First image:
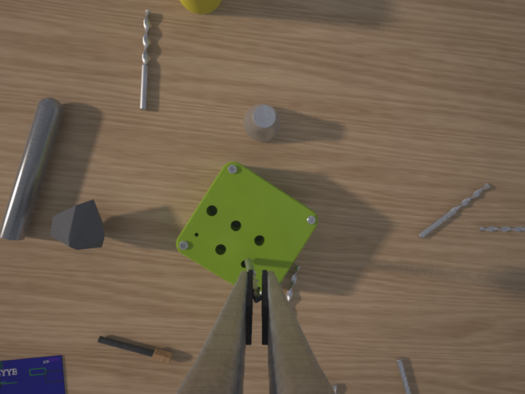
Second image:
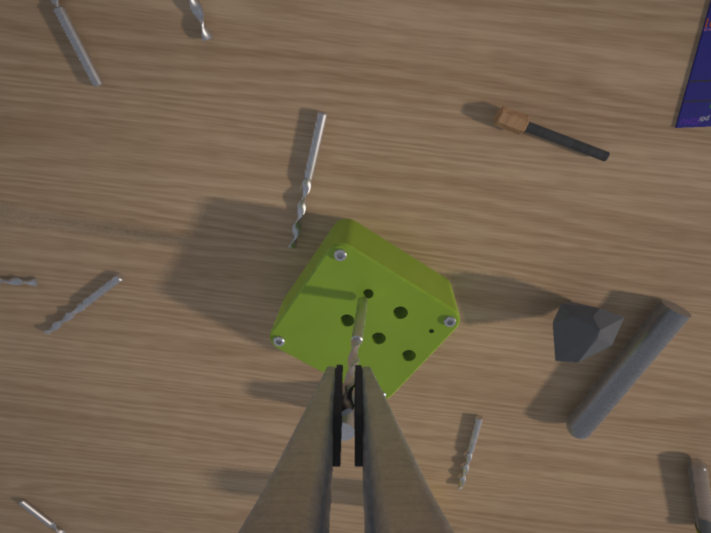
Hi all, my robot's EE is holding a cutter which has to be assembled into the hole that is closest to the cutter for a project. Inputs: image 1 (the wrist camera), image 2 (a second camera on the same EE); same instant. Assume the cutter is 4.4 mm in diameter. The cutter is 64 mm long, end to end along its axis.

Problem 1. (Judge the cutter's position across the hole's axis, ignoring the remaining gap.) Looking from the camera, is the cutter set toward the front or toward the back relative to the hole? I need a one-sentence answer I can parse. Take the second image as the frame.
It is set toward the back.
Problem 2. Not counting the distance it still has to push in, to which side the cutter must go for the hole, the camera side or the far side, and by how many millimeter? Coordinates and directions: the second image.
To the camera side, 2.4 mm.
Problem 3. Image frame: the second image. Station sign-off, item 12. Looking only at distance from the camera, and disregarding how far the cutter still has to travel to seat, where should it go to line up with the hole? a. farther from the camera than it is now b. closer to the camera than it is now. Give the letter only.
b
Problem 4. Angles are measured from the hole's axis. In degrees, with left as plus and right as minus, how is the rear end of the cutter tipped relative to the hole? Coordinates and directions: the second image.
+2°
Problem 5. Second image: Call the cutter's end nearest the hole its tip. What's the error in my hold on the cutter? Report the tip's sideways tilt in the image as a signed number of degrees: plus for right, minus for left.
2°
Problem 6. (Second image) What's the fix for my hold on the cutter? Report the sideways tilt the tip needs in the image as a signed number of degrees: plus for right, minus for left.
-2°
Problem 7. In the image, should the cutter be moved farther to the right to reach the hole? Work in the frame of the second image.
Yes
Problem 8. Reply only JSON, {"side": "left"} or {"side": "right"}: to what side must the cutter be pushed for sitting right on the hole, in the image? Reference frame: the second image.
{"side": "right"}
